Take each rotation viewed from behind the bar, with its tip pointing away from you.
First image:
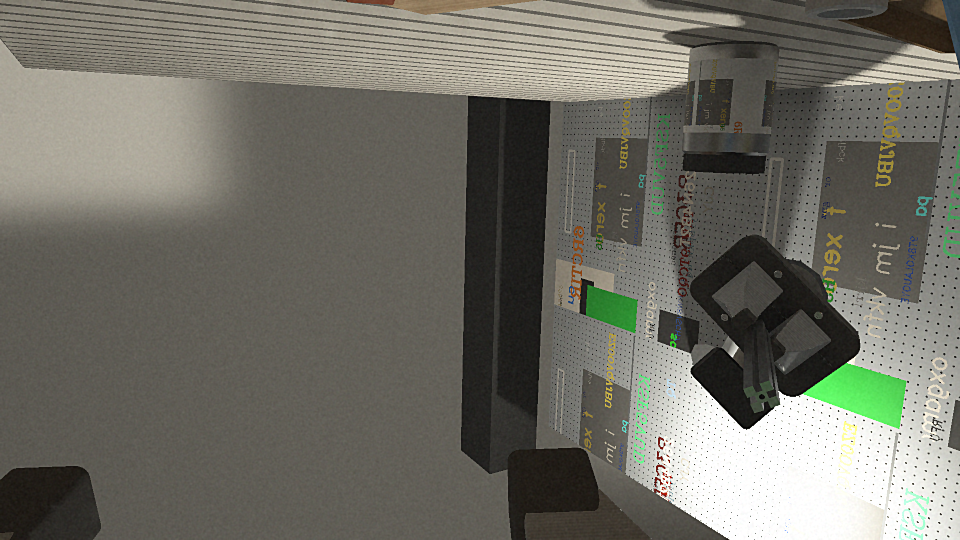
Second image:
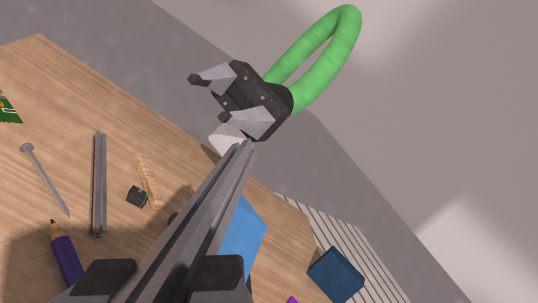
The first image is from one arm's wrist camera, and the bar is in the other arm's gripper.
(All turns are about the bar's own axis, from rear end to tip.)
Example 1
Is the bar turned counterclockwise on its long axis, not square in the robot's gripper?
Yes
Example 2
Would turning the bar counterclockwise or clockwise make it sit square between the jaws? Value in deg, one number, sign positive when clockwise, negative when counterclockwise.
19
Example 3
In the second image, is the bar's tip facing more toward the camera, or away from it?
Away
